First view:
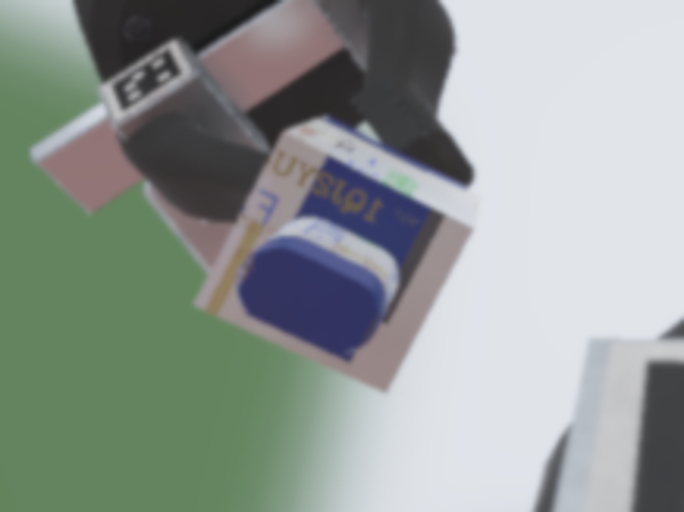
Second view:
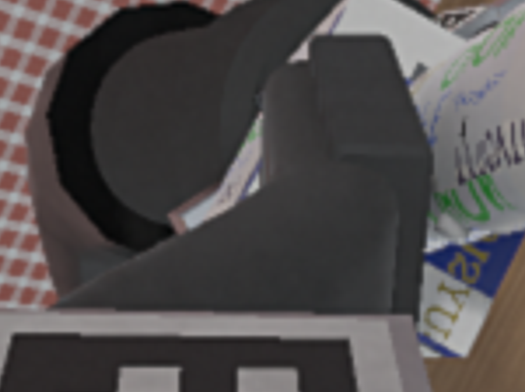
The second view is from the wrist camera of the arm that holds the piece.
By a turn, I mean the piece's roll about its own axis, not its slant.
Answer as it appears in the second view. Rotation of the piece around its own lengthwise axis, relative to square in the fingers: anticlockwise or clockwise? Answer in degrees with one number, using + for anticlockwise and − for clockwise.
-27
